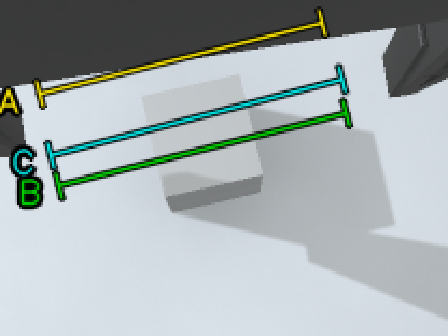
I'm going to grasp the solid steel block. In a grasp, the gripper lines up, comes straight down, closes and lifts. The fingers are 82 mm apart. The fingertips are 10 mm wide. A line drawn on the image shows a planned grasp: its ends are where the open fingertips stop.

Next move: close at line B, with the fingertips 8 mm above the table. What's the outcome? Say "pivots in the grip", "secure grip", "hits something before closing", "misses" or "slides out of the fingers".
secure grip
